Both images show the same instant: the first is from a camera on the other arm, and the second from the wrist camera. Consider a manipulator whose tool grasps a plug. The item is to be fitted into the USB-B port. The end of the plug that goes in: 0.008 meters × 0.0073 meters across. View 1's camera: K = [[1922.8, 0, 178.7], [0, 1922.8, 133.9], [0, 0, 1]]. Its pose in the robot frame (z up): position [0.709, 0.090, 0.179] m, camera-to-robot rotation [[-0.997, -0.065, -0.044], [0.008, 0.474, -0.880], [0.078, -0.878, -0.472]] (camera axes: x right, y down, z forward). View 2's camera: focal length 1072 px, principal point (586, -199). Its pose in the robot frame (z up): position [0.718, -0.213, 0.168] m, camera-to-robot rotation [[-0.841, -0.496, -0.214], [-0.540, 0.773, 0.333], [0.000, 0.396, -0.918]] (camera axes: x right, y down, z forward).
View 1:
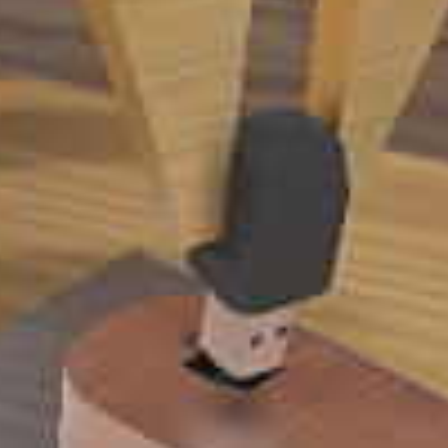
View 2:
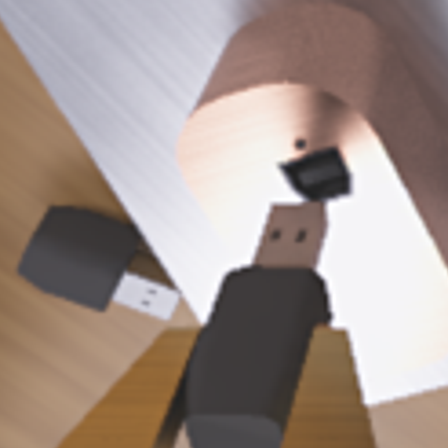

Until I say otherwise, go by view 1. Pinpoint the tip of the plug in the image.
(244, 354)

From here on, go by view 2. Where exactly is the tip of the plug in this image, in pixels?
(302, 218)

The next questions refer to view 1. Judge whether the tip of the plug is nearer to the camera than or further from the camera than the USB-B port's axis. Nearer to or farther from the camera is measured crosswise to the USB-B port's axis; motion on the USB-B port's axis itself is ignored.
Nearer

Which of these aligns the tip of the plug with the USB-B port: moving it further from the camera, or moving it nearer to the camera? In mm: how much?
3.9 mm further

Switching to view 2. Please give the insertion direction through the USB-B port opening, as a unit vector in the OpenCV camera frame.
[0.00, -0.40, 0.92]

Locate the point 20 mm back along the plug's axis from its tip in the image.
(262, 351)

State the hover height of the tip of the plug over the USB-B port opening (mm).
4.1

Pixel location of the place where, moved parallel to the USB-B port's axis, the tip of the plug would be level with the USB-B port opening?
(309, 197)

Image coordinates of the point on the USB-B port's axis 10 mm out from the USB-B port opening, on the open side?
(302, 231)

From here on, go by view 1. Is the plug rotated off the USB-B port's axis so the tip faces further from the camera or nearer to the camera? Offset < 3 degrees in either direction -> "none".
Further

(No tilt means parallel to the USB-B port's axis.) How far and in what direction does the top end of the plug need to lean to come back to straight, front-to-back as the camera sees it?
6° away from the camera

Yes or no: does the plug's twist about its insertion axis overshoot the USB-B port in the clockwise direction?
Yes

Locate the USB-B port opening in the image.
(236, 363)

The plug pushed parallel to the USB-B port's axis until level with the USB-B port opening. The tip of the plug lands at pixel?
(240, 383)

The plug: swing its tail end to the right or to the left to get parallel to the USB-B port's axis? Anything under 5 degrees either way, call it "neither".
neither

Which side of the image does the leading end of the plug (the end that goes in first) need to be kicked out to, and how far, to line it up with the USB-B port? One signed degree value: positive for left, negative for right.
-3°

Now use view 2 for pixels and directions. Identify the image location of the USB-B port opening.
(319, 178)

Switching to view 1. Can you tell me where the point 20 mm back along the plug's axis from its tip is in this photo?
(269, 219)
